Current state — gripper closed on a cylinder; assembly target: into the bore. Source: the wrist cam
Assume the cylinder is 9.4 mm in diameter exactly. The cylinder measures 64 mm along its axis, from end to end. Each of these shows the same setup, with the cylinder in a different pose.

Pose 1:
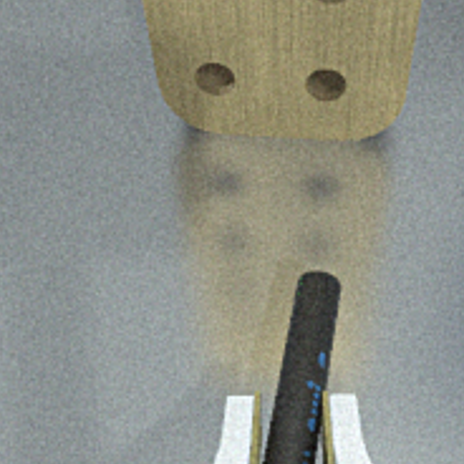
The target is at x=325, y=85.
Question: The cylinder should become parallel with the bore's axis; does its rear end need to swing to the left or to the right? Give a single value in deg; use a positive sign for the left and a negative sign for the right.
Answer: -5
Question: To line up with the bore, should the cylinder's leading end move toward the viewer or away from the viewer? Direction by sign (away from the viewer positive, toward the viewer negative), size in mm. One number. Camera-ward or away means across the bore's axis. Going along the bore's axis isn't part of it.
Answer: 0
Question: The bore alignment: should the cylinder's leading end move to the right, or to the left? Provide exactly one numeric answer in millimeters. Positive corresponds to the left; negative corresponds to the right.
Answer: 1
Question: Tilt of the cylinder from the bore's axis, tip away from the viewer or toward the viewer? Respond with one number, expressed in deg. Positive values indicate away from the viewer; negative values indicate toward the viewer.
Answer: 8
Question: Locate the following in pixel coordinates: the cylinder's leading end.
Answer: x=319, y=285
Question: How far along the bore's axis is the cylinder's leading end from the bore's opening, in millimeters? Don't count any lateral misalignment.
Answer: 56 mm

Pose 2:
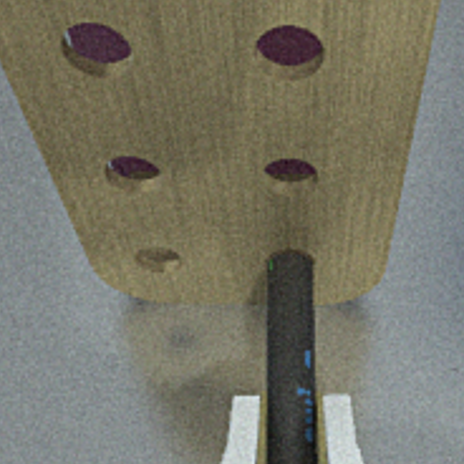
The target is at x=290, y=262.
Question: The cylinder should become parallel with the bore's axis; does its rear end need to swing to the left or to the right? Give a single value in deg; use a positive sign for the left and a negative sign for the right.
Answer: 1
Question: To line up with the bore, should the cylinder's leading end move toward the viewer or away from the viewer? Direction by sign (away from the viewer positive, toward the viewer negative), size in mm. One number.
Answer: 0
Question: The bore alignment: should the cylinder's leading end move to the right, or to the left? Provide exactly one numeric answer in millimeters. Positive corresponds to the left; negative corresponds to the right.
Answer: 0
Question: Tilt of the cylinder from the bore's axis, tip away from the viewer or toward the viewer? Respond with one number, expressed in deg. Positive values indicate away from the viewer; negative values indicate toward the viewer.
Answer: -3
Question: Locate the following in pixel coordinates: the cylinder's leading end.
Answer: x=290, y=263
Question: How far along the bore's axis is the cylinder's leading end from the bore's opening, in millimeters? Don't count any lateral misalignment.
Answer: 0 mm

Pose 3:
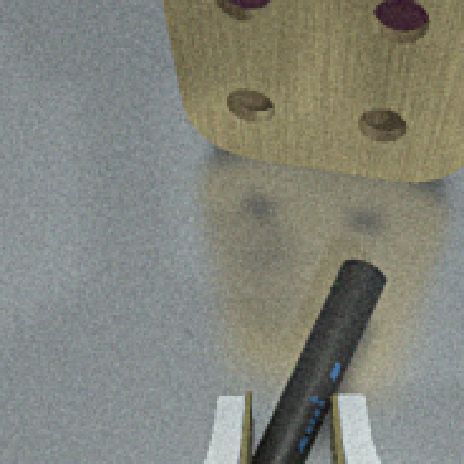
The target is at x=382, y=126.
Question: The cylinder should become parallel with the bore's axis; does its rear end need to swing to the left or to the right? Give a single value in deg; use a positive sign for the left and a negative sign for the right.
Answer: -15
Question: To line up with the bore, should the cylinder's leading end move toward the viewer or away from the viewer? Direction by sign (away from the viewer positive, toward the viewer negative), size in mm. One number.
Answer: -6
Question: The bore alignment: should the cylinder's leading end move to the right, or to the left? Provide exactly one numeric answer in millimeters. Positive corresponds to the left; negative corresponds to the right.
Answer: 1
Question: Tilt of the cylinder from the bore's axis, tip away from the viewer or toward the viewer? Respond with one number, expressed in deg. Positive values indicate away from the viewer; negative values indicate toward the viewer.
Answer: -6
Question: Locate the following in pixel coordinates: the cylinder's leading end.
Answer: x=365, y=270
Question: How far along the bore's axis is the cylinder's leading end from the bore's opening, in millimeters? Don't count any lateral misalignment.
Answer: 28 mm

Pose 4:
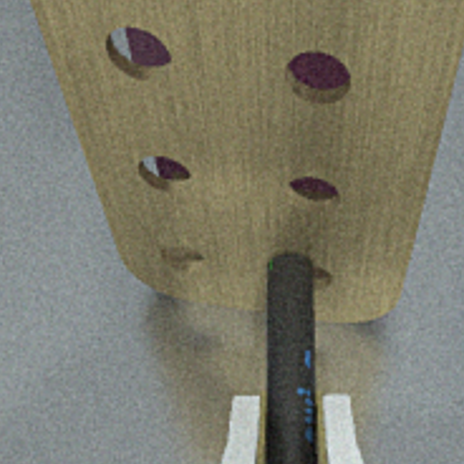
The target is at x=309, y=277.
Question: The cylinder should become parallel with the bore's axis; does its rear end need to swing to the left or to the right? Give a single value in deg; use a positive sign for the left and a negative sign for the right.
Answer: 10
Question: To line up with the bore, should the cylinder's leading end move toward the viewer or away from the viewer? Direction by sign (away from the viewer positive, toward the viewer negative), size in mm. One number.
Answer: 5
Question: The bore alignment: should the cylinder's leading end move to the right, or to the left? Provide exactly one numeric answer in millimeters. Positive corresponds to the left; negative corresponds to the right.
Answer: -4
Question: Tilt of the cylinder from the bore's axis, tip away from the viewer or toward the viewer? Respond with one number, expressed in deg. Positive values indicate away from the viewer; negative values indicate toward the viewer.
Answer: -4
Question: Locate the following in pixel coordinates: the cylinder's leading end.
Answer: x=290, y=263
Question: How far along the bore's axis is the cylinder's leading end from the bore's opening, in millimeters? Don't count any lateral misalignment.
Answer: 1 mm

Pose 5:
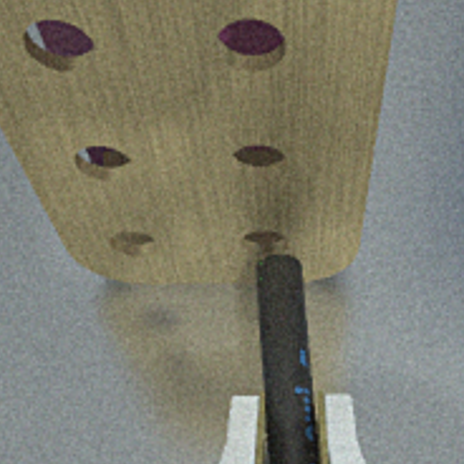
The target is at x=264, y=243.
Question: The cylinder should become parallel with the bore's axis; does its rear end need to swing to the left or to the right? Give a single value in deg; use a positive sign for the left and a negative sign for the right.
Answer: 4
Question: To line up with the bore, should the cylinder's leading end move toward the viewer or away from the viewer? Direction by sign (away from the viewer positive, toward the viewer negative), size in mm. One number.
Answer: 0
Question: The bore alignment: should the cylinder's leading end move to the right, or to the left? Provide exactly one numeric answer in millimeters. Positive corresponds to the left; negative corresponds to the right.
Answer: 3
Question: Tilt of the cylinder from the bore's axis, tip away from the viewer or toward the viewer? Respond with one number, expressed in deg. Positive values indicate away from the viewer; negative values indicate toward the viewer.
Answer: 1
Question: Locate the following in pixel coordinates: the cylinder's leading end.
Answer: x=278, y=265
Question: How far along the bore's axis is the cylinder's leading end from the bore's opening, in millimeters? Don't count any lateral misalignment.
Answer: 5 mm

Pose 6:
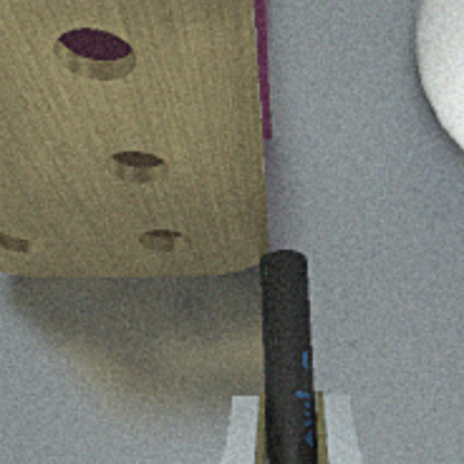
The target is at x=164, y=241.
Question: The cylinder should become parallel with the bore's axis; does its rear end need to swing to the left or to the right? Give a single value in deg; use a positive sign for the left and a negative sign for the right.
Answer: 2
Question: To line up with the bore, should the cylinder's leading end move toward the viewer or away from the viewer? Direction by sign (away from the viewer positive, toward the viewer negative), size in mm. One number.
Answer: -6
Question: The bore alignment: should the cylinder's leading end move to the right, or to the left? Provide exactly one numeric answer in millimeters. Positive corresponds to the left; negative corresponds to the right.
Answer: 22
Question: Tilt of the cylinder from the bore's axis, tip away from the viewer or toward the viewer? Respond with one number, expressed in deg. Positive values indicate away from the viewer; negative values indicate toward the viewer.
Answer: 0
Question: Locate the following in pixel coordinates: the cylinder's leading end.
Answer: x=283, y=258
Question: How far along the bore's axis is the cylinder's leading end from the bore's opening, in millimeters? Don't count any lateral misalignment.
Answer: 0 mm

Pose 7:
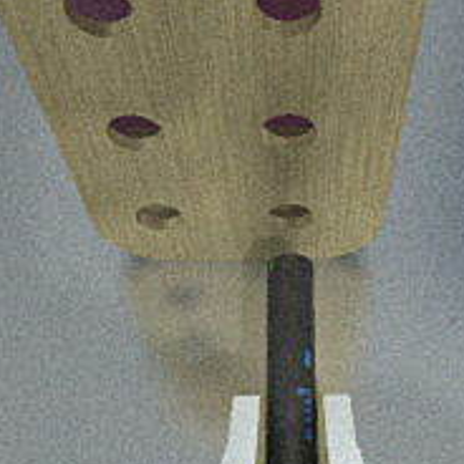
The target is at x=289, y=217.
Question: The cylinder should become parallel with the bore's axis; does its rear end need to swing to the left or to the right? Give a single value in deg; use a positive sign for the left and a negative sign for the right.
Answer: 0
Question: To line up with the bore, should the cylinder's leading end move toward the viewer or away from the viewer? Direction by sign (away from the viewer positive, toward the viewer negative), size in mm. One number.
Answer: 0
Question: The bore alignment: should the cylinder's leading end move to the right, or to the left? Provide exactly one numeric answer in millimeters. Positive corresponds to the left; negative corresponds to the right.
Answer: 0
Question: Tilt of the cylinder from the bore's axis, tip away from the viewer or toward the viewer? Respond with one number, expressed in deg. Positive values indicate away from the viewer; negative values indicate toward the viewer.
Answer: 0
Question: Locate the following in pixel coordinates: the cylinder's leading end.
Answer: x=290, y=263
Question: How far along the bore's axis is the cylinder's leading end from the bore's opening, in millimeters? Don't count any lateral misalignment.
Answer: 11 mm
